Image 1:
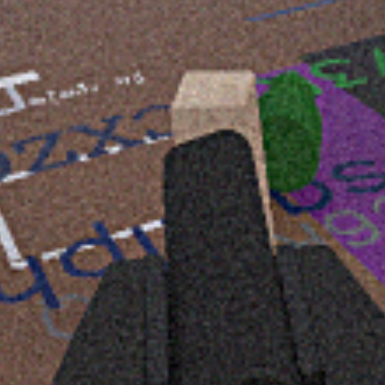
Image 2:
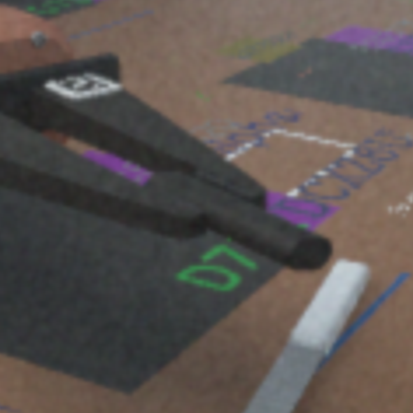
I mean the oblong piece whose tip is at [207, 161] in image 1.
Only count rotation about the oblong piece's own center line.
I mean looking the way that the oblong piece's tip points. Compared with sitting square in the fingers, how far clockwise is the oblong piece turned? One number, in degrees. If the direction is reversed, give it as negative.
-14
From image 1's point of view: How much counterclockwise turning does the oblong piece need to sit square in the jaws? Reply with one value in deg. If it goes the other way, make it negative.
-14
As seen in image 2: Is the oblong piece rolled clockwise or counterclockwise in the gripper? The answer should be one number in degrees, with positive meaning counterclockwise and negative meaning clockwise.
-14
